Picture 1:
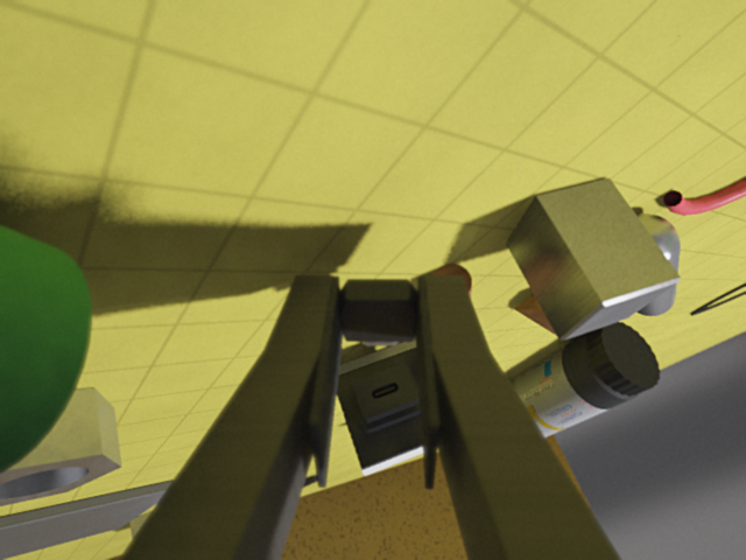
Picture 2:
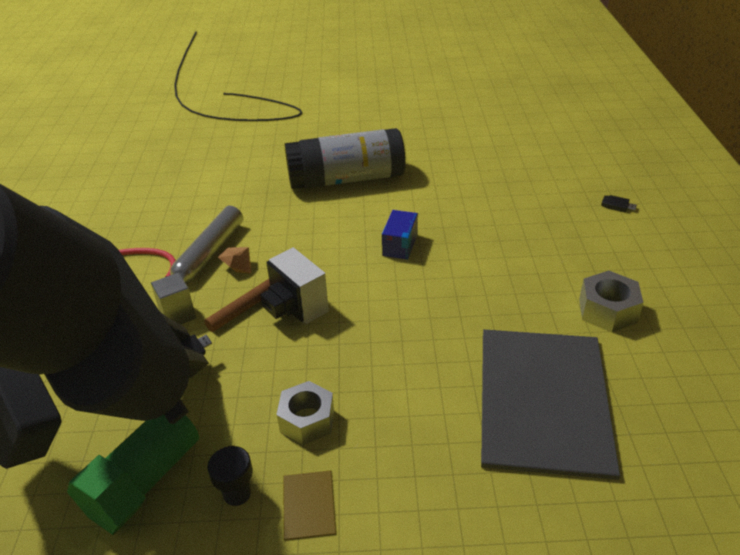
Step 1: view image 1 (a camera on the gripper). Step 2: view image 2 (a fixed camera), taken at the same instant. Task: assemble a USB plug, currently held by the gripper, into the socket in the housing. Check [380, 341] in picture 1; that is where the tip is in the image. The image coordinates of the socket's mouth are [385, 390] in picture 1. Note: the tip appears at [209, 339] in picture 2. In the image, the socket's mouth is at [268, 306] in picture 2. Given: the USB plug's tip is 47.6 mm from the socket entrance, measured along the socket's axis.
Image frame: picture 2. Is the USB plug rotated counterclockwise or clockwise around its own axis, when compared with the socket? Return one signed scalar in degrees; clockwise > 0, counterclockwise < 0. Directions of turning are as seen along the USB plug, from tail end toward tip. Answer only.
21
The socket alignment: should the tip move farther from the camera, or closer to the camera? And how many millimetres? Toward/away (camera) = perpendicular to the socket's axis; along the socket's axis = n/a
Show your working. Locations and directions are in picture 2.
Picture 2: tip at [209, 339], socket at [268, 306]
Picture 1: tip at [380, 341], socket at [385, 390]
Let g be the gap along the axis, d the offset away from picture 2's camera, and s the offset downward in picture 2
s ≈ 0.7 mm
In picture 2 it looks 45.0 mm out along the axis: 0.94 g + 0.34 d = 45.0
In picture 1 it looks 11.2 mm out along the axis: 0.22 g + 0.86 d + 0.46 s = 11.2
Solving: g = 47.7 mm, d = 0.4 mm
Answer: 0.4 mm closer
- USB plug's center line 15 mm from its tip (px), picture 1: [379, 317]
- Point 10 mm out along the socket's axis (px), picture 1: [384, 383]
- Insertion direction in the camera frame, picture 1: [0.04, 0.43, 0.90]
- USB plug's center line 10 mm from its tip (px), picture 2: [196, 346]
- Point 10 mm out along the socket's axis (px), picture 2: [256, 313]
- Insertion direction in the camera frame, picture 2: [0.77, -0.43, 0.47]
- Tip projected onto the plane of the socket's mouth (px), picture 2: [268, 307]
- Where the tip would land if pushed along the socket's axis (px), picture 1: [383, 388]
